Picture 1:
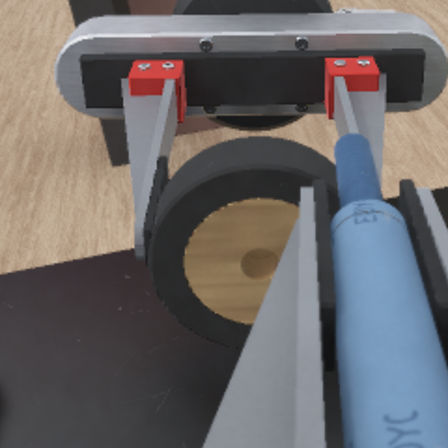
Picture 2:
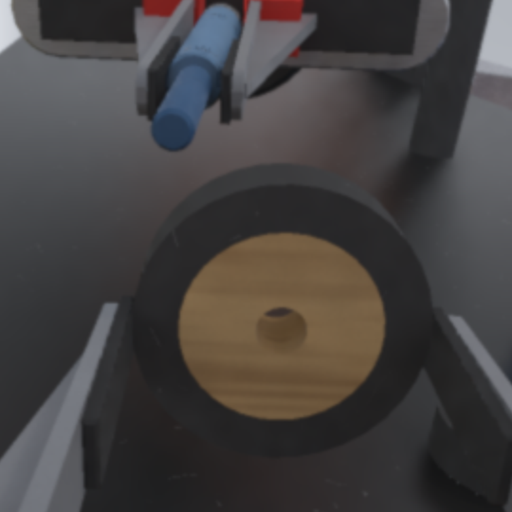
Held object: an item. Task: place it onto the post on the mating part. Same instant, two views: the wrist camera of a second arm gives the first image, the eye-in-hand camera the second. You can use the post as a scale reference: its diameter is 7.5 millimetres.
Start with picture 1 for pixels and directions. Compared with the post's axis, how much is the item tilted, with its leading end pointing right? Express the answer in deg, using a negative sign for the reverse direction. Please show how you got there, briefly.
Leading end at [260, 264]
10 mm back along its center line: [259, 240]
If it were straight, that would be at [262, 243]
The difference has a component of 2.5 px left
At about 4.31 px/mm, that's 2.5 / 4.31 = 0.6 mm
Its back end leans asin(0.6 / 10) = 3° that way, so its leading end points right
So: 3
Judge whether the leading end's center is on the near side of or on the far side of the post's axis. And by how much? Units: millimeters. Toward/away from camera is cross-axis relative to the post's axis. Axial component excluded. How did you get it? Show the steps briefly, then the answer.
Picture 1: leading end at [260, 264], post at [352, 149]
Picture 2: leading end at [276, 296], post at [172, 131]
Let g be the gap along the axis, d the offset away from picture 1's camera, and s the offset to the right in picture 1
s ≈ -19.8 mm
In picture 1 it looks -21.4 mm out along the axis: 0.36 g - 0.92 d - 0.16 s = -21.4
In picture 2 it looks 18.2 mm out along the axis: 0.29 g + 0.88 d + 0.37 s = 18.2
Solving: g = 3.2 mm, d = 28.0 mm
So: 28.0 mm to the far side
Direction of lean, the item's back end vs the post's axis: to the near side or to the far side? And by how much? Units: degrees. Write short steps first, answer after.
Leading end at [260, 264]
10 mm back along its center line: [259, 240]
If it were straight, that would be at [262, 243]
The difference has a component of 3.0 px to the near side
At about 3.84 px/mm, that's 3.0 / 3.84 = 0.8 mm
Its back end leans asin(0.8 / 10) = 5° that way, so its leading end points to the far side
So: 5° to the near side
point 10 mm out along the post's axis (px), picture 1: [349, 132]
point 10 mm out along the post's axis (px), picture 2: [164, 148]
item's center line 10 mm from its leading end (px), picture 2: [279, 319]
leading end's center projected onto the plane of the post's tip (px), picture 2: [276, 288]
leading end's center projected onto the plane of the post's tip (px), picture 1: [259, 271]
